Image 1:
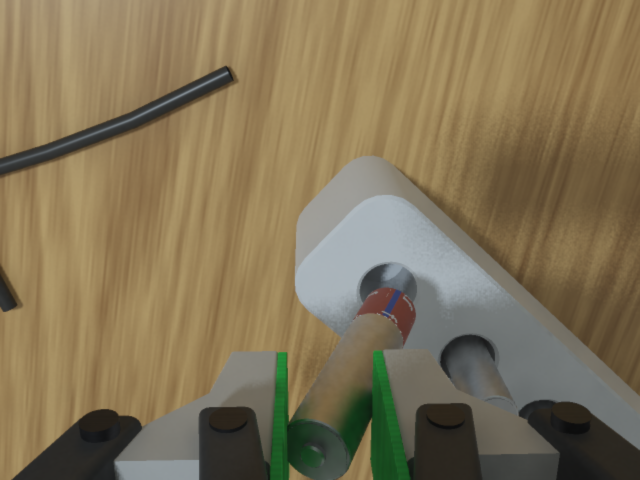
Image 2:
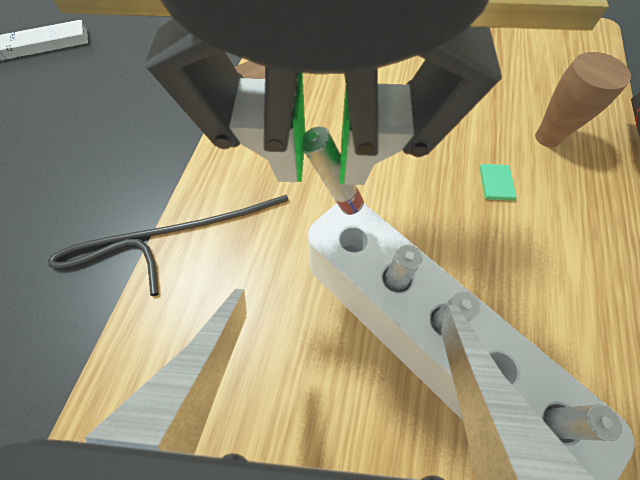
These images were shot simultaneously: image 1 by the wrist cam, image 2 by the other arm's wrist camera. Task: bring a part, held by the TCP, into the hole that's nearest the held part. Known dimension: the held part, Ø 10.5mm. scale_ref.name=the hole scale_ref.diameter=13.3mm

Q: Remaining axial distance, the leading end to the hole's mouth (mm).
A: 21.2 mm
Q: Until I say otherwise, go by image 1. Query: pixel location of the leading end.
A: (389, 310)
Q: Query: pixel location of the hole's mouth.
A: (388, 291)
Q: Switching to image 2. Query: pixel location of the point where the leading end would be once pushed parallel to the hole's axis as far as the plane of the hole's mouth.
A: (348, 228)
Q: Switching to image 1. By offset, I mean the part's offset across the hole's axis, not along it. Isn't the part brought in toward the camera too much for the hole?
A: Yes
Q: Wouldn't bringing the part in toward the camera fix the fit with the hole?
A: No
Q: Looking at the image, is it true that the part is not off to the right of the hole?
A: Yes
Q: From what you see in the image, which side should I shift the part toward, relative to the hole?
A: The right
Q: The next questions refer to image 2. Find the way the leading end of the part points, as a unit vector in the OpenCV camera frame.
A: [0.35, 0.41, 0.84]
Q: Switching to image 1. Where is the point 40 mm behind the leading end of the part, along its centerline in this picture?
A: (323, 434)
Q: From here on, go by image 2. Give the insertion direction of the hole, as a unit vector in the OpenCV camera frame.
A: [0.00, 0.45, 0.89]
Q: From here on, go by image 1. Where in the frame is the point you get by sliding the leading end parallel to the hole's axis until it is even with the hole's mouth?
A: (378, 269)
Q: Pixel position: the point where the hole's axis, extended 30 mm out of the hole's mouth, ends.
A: (407, 358)
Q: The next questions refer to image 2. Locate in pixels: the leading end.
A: (352, 204)
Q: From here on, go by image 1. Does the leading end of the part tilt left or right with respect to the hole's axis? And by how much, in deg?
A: Right, 20°
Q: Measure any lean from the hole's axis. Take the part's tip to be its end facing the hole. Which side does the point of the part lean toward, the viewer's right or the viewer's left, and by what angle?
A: The viewer's right, 20°
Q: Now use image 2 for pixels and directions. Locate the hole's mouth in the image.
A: (353, 238)
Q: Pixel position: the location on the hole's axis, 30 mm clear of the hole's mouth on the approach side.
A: (360, 204)
